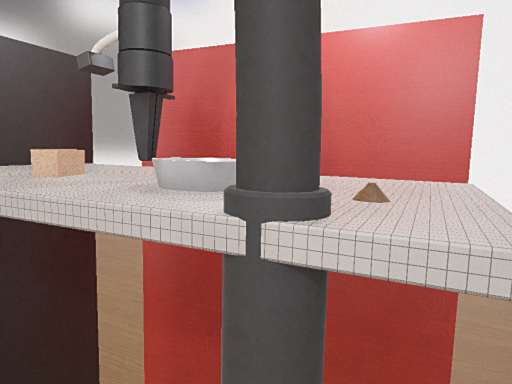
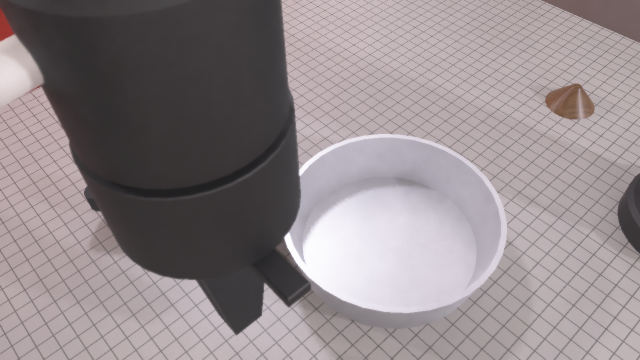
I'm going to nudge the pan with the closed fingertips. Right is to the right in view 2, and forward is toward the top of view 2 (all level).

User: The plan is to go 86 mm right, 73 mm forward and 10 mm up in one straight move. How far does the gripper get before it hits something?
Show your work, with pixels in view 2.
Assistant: Path of the gripper's tip: [240, 316] to [385, 201]
Height above the table: 31 mm to 41 mm
After 36 mm, a finger hits the pan at [310, 275].
Answer: About 36 mm
